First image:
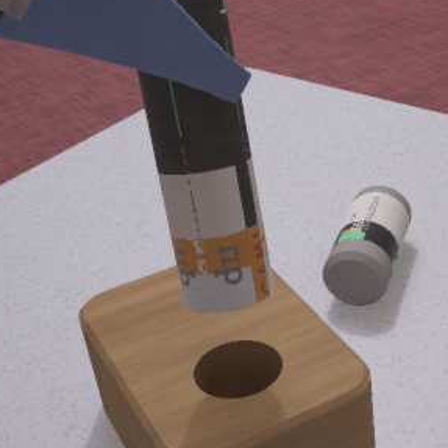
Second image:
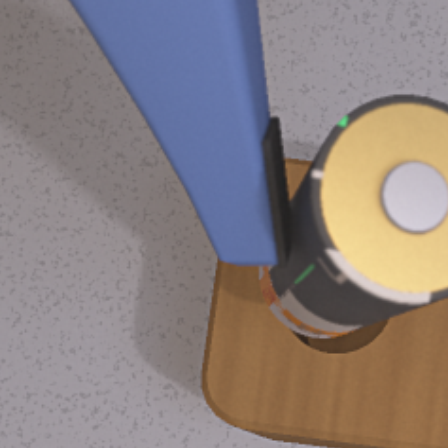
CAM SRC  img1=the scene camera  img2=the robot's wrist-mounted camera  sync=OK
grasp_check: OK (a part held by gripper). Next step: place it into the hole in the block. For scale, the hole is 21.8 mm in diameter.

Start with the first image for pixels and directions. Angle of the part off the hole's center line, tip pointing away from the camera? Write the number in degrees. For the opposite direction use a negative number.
-17.1
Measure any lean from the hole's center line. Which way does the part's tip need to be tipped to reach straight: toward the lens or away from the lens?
Away from the lens, by 17.1°.
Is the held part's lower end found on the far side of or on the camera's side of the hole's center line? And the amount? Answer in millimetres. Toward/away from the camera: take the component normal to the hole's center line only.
Far side, 0.4 mm
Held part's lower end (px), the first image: [229, 297]
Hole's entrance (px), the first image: [238, 368]
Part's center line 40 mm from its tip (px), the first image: [198, 127]
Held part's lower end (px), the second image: [321, 276]
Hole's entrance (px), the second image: [337, 297]
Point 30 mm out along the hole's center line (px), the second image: [313, 257]
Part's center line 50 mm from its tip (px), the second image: [376, 230]
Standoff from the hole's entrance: 21.1 mm
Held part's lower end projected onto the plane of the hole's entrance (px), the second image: [336, 302]
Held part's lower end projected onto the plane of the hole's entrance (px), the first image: [241, 366]
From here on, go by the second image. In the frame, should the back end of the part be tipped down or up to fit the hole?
up
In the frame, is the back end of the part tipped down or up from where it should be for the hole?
down
